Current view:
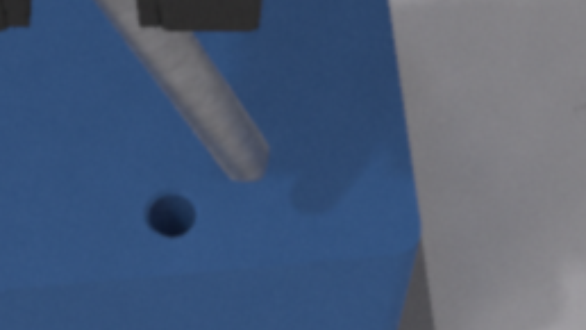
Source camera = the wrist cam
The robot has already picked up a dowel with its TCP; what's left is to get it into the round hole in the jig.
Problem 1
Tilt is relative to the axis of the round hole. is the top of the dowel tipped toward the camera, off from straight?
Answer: yes

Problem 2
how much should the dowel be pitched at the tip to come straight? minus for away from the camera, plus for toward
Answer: +2°

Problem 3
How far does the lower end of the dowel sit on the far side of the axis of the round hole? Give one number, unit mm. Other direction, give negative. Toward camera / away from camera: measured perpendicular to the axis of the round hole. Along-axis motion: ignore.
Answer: -2.7

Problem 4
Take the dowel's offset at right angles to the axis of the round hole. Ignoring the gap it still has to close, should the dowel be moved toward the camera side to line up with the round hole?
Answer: No

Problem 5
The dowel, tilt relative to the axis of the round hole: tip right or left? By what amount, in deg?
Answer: 22 deg right

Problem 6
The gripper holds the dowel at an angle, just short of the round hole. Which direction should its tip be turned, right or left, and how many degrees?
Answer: Left, 22 degrees
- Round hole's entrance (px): (172, 213)
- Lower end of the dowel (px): (257, 173)
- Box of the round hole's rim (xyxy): [148, 191, 196, 234]
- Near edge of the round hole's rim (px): (173, 234)
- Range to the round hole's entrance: 17.2 cm
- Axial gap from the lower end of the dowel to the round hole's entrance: 11.9 mm
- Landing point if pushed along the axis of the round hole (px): (257, 227)
